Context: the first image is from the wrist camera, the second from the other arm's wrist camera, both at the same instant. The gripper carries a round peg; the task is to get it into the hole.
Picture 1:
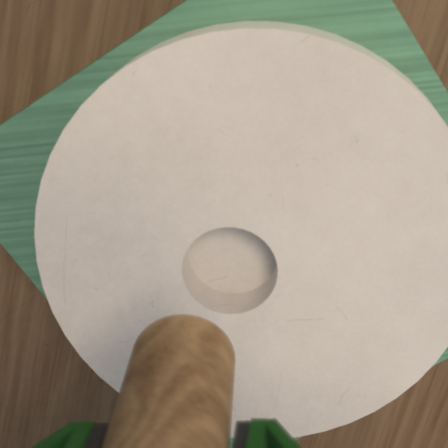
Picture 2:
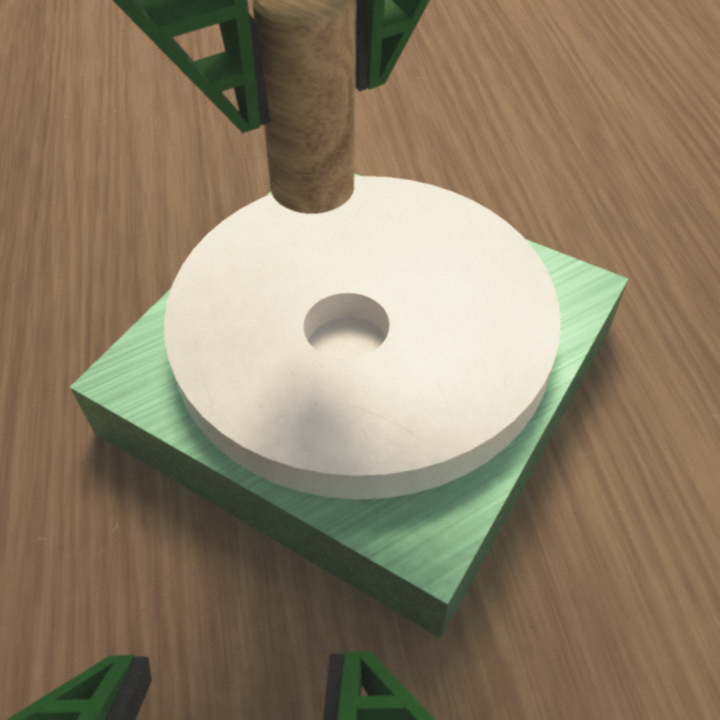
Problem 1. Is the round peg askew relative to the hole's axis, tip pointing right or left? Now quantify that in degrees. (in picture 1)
Left, 2 degrees
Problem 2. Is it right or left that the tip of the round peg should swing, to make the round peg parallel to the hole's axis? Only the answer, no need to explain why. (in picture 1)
Right
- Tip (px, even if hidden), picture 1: (184, 357)
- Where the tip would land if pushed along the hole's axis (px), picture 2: (323, 318)
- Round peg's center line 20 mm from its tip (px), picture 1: (170, 432)
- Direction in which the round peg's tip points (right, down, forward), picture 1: [-0.03, -0.27, 0.96]
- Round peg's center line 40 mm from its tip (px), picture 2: (304, 4)
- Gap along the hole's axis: 42 mm
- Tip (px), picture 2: (312, 189)
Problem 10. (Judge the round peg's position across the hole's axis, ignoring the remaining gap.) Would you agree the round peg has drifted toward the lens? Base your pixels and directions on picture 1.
Yes
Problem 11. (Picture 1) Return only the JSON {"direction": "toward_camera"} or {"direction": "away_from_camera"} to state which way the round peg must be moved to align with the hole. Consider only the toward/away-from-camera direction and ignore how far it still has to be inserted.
{"direction": "away_from_camera"}
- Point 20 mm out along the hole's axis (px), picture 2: (343, 269)
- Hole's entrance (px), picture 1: (229, 271)
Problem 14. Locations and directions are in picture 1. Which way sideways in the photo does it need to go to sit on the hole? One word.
right
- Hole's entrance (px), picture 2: (346, 324)
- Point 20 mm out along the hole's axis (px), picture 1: (221, 316)
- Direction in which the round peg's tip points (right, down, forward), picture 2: [-0.01, 0.64, 0.77]
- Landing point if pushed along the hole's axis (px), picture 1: (210, 252)
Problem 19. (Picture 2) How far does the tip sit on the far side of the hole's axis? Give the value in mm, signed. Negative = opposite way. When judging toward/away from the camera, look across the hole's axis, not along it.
3
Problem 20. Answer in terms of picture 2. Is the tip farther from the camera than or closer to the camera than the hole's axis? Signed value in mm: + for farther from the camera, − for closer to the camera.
3
